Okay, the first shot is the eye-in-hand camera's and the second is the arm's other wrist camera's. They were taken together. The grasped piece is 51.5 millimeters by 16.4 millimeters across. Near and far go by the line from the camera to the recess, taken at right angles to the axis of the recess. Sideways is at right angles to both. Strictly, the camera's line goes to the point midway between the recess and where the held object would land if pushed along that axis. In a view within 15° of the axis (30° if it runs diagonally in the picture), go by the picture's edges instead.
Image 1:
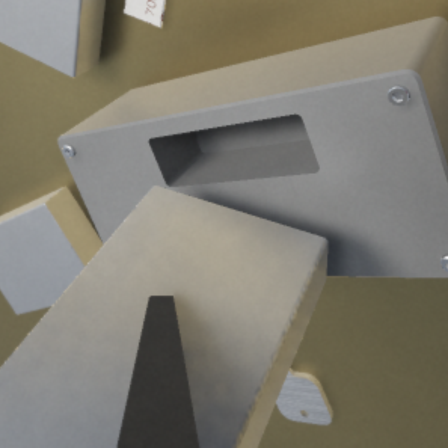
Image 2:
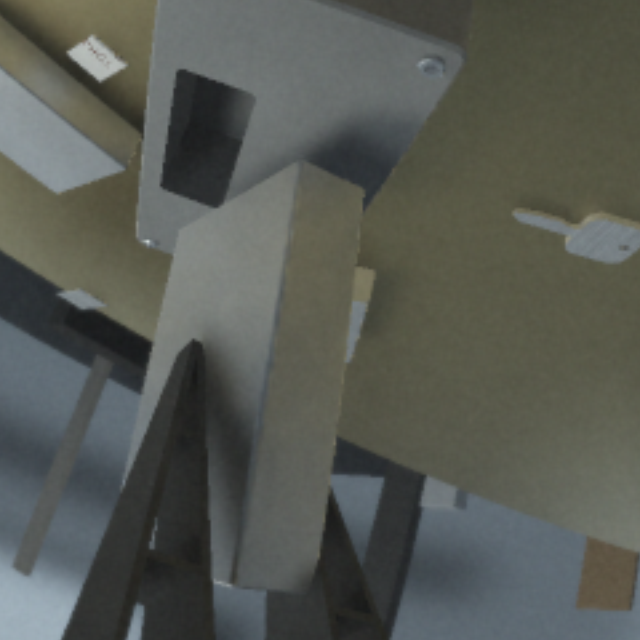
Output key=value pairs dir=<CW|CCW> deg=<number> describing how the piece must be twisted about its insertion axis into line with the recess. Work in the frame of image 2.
dir=CCW deg=23.1
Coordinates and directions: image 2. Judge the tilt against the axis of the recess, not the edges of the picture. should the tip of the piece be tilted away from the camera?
yes
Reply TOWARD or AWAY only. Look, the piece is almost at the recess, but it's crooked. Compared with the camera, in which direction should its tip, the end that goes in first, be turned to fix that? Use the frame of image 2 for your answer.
AWAY
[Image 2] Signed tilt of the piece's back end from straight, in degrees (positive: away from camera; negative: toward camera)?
+2.1°
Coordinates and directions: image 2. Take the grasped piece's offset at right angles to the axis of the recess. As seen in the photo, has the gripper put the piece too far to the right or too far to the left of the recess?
It has put it too far to the right.
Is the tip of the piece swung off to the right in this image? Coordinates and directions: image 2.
No.
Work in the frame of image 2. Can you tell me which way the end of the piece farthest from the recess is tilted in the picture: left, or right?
Right
